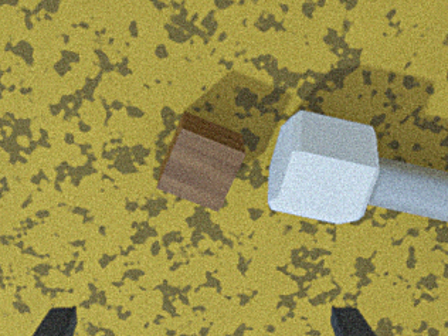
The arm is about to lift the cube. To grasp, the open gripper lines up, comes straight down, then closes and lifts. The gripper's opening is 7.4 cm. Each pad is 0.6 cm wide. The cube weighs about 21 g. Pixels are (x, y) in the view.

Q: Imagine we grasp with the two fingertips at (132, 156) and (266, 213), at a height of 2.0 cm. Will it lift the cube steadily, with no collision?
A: Yes
